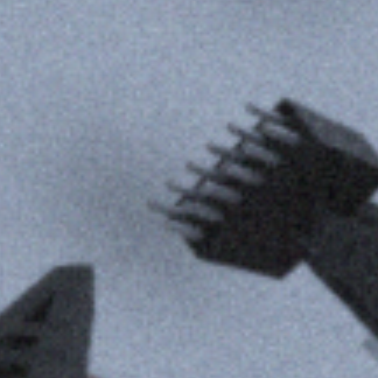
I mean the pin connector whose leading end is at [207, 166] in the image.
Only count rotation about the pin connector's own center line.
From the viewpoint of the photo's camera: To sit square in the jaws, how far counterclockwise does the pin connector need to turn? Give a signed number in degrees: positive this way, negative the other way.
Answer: +17

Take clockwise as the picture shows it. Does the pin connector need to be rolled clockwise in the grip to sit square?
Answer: No

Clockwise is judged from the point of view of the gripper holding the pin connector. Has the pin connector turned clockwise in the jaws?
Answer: No

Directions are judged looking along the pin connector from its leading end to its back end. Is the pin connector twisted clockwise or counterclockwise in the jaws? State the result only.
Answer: Clockwise

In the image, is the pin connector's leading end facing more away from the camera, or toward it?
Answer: Toward
